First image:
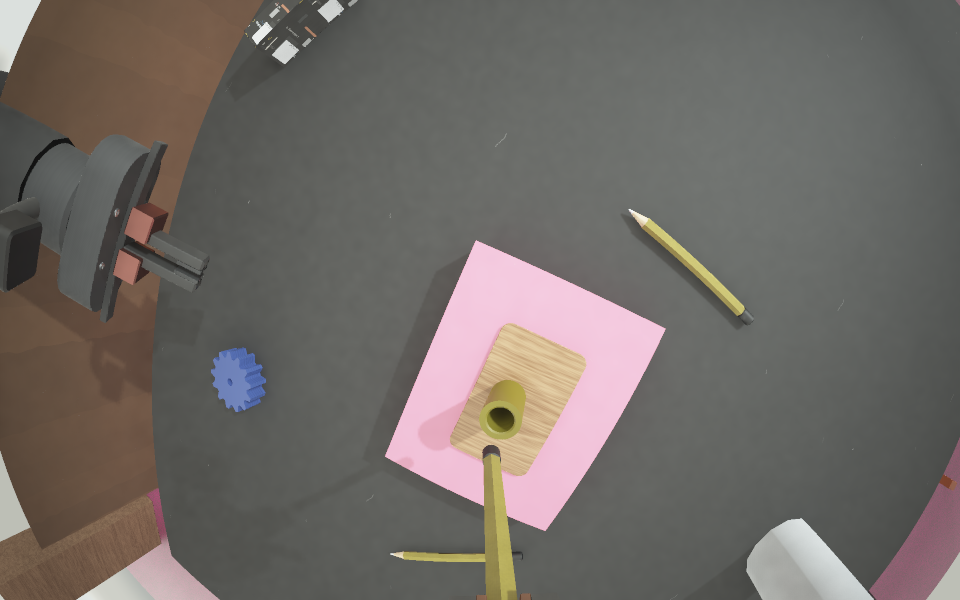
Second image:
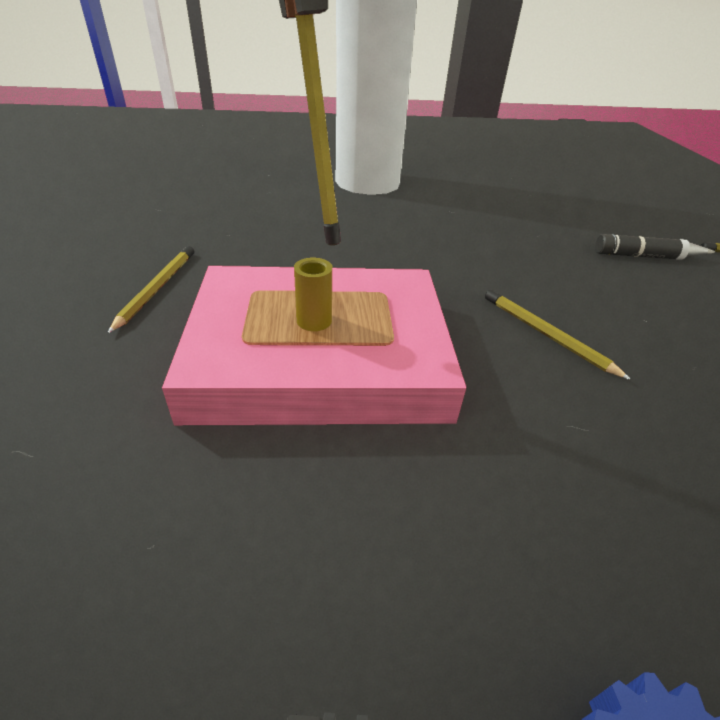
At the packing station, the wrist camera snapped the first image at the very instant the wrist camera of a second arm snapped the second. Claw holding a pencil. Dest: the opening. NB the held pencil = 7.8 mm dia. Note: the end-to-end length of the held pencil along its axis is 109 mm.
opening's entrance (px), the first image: (500, 420)
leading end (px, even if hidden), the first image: (491, 451)
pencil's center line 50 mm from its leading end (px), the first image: (495, 512)
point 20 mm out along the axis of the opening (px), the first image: (494, 438)
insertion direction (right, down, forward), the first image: [0.17, -0.07, 0.98]
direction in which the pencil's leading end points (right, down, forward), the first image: [0.00, 0.00, 1.00]
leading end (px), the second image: (333, 243)
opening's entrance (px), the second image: (313, 267)
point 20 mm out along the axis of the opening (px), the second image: (312, 230)
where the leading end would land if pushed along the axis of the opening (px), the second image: (333, 265)
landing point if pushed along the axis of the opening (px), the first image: (494, 439)
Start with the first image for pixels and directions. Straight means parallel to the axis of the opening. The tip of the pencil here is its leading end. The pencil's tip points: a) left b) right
a
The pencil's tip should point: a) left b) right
b
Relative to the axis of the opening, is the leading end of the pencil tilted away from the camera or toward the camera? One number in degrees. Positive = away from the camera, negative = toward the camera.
7
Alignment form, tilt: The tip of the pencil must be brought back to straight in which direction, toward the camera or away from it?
The tip must be brought back 7° toward the camera.
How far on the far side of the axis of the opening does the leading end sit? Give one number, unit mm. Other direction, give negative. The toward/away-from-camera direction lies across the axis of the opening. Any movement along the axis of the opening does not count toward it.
10.5
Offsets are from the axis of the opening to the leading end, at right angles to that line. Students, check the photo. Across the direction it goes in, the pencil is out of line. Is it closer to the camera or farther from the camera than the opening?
Farther
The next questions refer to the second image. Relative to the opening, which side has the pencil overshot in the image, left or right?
Right
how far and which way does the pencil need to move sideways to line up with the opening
10.4 mm left
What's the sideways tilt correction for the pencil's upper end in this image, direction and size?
Right, 8°
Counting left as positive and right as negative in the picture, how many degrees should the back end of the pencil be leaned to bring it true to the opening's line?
-8°
